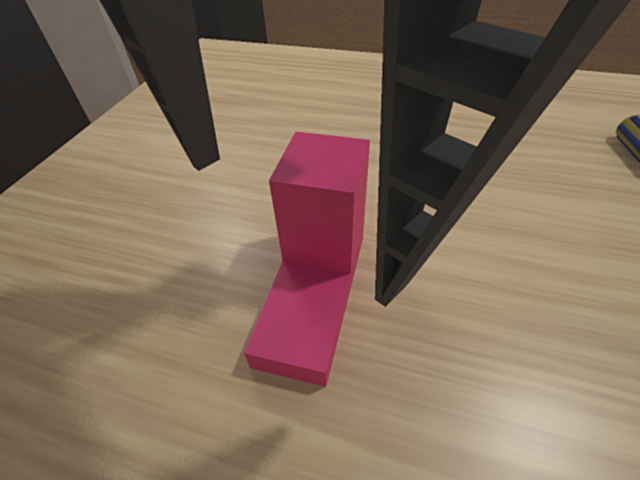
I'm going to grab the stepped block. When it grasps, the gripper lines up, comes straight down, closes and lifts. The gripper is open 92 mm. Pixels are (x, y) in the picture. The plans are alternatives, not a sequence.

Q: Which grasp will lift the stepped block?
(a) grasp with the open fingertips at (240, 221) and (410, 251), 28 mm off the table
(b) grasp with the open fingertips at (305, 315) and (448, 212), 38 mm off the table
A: (a)
